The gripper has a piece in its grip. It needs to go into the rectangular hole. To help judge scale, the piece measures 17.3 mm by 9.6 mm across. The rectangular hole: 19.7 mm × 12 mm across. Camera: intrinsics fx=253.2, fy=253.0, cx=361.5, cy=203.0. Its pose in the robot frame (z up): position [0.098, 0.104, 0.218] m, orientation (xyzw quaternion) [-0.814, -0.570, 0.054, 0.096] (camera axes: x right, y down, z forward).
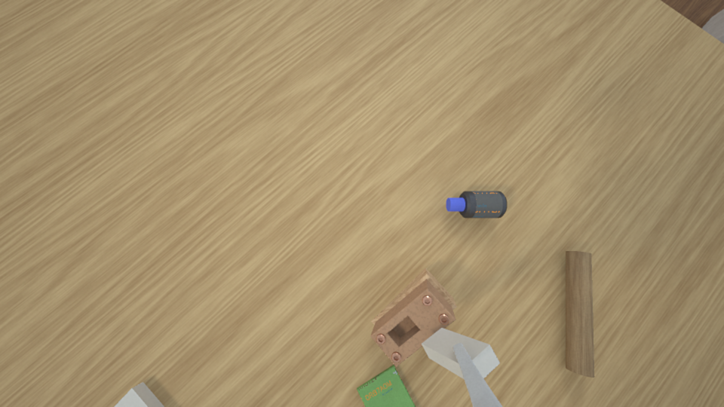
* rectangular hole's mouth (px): (403, 332)
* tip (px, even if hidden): (435, 342)
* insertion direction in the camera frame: [0.22, 0.00, 0.98]
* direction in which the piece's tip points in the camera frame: [-0.25, 0.27, 0.93]
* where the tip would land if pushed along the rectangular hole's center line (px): (434, 335)
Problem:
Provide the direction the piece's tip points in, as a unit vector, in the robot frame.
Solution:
[-0.03, -0.24, -0.97]
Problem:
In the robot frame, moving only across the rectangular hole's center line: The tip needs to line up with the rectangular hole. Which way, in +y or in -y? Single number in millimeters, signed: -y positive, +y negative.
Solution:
18.2
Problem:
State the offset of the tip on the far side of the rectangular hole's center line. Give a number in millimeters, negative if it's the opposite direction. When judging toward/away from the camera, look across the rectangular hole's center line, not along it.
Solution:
0.1
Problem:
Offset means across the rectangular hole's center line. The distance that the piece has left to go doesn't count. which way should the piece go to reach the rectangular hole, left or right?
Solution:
left
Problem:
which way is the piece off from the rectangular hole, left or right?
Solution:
right
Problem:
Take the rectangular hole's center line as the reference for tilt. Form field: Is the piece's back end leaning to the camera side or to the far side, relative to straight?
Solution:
The back end leans 18° to the camera side.
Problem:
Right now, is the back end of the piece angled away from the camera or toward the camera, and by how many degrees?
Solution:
Toward the camera, 18 degrees
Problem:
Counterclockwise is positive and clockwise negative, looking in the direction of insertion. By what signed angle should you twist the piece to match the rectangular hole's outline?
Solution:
+14°
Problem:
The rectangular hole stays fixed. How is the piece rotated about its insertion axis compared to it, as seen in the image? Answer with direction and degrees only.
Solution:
clockwise 14 degrees
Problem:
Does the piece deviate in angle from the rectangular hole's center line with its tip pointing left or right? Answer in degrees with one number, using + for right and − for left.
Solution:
-27
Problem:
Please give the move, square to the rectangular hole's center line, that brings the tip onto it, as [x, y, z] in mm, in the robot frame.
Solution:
[-7.9, -18.2, -4.8]
